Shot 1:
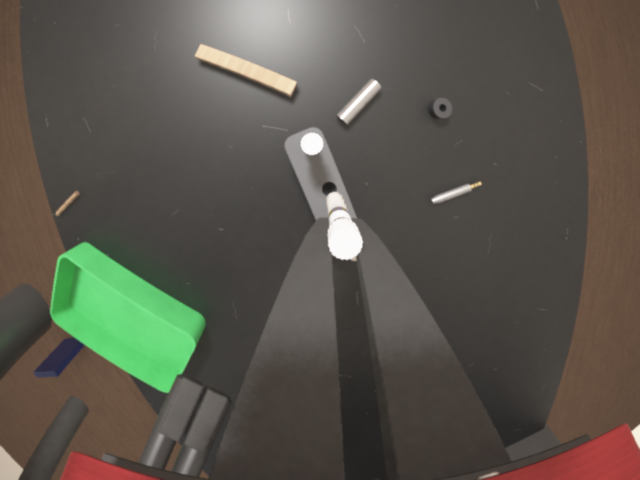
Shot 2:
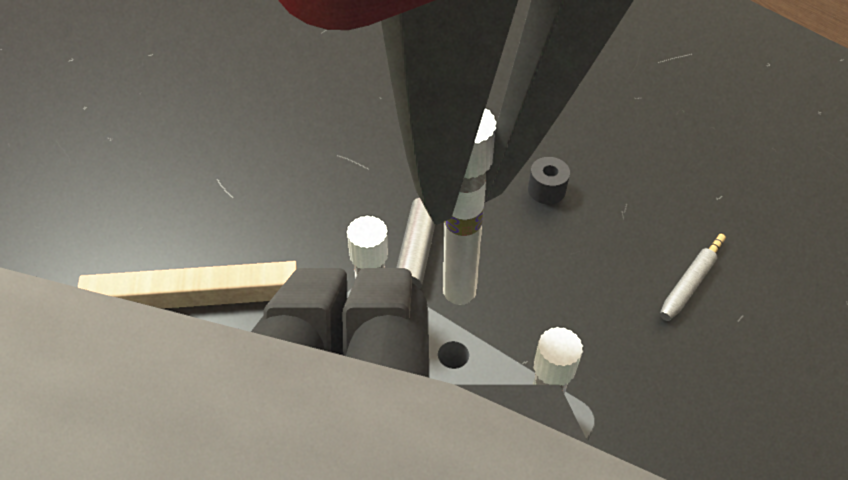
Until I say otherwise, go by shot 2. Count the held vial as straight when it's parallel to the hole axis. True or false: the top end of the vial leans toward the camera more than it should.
True

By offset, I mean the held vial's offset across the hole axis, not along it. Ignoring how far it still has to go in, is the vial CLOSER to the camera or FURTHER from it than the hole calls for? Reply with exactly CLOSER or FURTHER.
CLOSER

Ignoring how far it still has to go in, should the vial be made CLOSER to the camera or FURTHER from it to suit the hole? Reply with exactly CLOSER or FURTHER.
FURTHER
